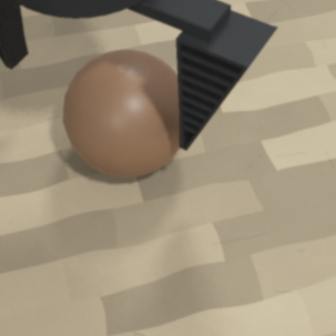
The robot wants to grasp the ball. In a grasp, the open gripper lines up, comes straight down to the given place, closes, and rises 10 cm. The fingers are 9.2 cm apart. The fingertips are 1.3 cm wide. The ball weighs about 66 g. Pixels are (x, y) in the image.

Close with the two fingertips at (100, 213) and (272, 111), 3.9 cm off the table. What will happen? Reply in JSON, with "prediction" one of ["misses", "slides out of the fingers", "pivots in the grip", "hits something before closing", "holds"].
{"prediction": "misses"}
